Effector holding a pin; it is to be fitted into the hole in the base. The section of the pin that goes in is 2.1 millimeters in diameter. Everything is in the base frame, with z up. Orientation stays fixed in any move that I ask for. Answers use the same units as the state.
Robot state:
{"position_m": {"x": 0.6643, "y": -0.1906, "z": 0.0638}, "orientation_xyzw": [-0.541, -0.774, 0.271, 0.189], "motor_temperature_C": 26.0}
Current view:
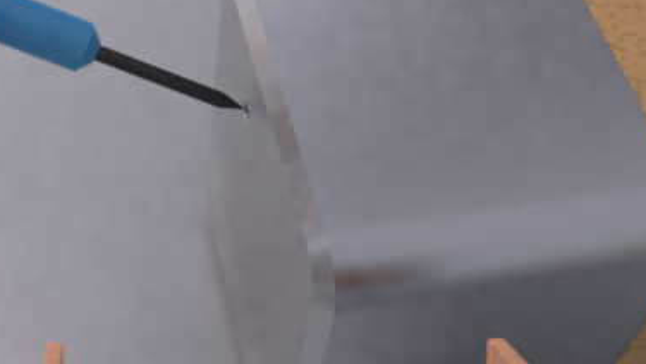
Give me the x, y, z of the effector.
{"x": 0.6643, "y": -0.1906, "z": 0.0638}
